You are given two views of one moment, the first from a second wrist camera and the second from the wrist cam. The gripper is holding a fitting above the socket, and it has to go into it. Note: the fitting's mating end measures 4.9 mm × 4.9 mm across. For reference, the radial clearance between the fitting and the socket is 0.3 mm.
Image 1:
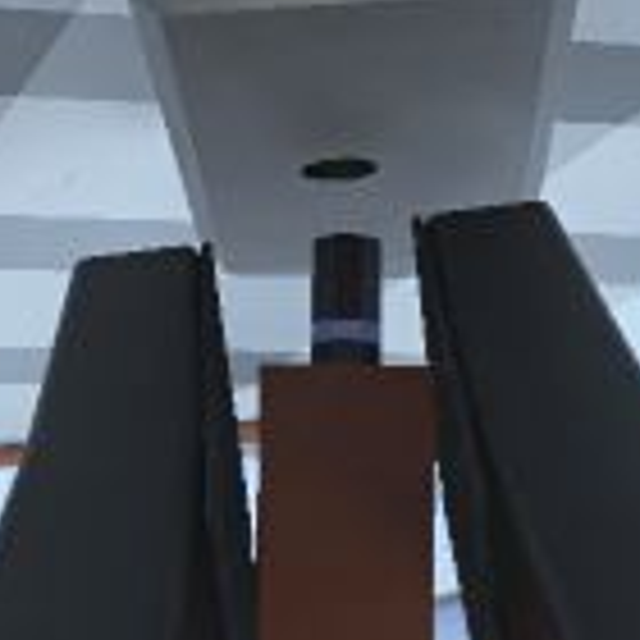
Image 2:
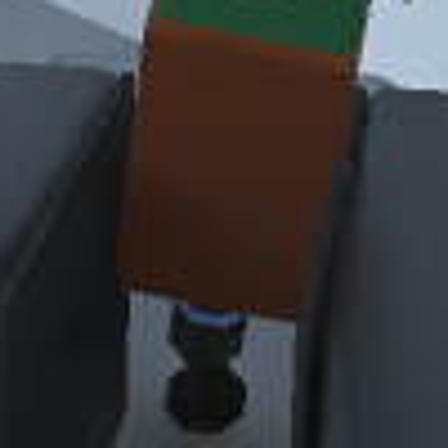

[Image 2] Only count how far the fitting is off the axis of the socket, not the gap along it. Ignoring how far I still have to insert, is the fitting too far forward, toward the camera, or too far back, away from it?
It's too far back.
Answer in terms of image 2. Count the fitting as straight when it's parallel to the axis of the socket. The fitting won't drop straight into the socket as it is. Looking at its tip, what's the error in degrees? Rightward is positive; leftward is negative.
-4°
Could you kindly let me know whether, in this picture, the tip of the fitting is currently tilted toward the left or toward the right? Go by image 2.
The tip is tilted toward the left.
